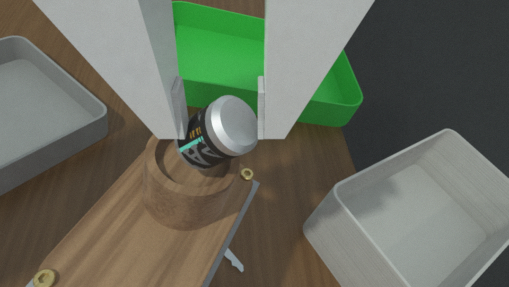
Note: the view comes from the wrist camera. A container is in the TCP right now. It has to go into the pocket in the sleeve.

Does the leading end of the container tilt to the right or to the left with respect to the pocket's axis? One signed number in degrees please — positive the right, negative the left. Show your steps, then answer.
Leading end at x=195, y=145
20 mm back along its center line: x=226, y=128
If it were straight, that would be at x=204, y=108
The difference has a component of 26.7 px to the right
At about 2.91 px/mm, that's 26.7 / 2.91 = 9.2 mm
Its upper end leans asin(9.2 / 20) = 27° that way, so its leading end points to the left
So: -27
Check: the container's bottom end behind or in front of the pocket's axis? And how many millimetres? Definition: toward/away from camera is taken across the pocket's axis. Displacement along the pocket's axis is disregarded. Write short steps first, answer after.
Leading end at x=195, y=145, pocket at x=194, y=155
Gap along the axis ≈ 4.3 mm
Pushed straight in, it lands at x=193, y=152
Its miss has a component of 2.9 px away from the viewer
Scale that way ≈ 1.97 px/mm
Offset = 2.9 / 1.97 = 1.5 mm
So: Behind, 1.5 mm
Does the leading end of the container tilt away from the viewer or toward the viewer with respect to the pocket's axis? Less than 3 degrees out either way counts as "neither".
Away
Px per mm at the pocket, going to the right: 2.6
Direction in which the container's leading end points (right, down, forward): [-0.66, 0.29, 0.69]
